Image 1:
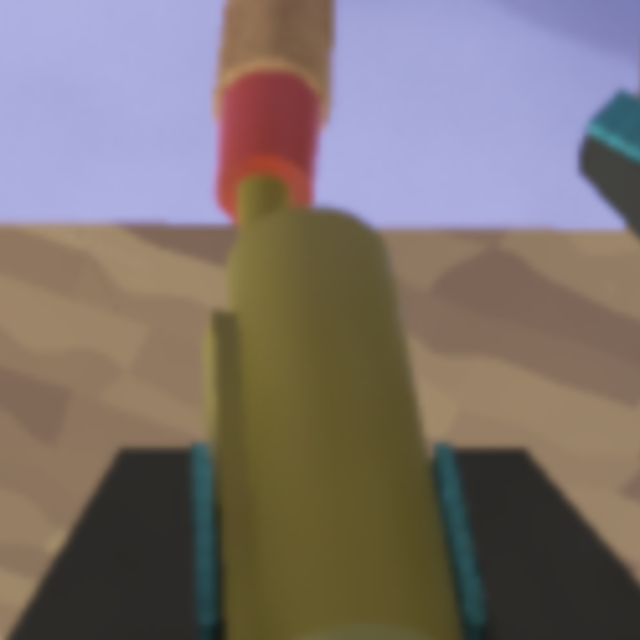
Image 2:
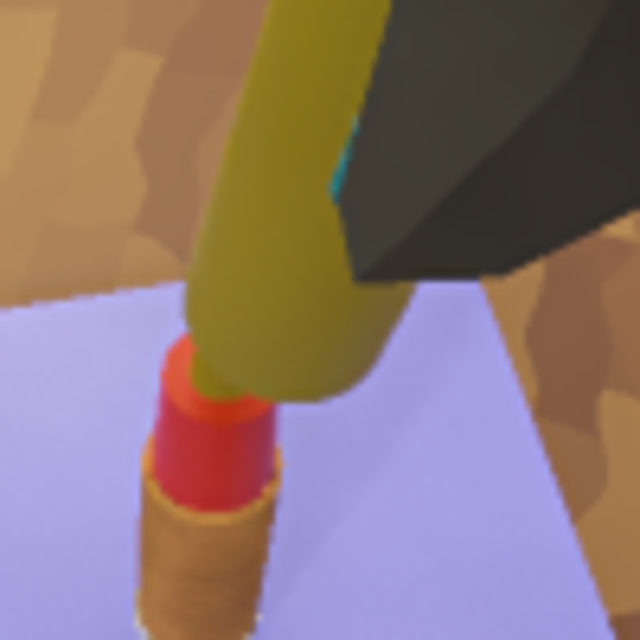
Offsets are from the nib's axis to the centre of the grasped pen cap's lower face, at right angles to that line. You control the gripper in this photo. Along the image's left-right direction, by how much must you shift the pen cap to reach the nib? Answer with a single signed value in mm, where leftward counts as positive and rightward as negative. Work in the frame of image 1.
+5.2 mm
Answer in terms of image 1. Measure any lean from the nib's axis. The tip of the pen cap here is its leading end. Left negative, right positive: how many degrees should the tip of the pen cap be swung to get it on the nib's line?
6°
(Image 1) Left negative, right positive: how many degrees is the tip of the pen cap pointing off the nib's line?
-6°
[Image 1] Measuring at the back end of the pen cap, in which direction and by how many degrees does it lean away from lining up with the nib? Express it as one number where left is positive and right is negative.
-6°
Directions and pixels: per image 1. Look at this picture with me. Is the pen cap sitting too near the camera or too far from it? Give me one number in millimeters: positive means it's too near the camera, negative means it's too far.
+3.4 mm
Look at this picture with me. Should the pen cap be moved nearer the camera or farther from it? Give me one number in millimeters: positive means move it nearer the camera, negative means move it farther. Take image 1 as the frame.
-3.4 mm
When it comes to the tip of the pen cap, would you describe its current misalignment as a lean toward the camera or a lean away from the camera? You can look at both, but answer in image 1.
Away
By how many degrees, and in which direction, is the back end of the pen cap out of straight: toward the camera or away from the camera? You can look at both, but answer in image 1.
6°, toward the camera
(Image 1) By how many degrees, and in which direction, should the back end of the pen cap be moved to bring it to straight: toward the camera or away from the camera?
6°, away from the camera
